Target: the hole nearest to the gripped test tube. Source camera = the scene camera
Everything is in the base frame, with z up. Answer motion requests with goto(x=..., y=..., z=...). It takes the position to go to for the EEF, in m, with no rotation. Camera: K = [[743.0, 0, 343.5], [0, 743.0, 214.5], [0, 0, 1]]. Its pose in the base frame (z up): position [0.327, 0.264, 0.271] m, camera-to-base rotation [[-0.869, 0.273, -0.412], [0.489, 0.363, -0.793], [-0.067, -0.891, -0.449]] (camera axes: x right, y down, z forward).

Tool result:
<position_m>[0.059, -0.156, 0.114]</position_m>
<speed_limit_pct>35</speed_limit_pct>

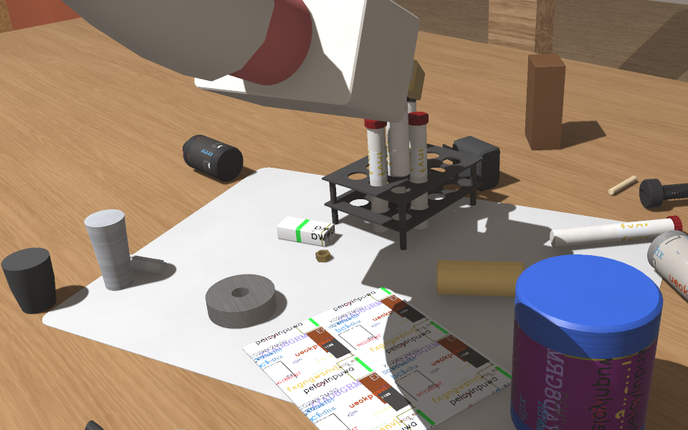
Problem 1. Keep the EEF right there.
goto(x=0.059, y=-0.156, z=0.114)
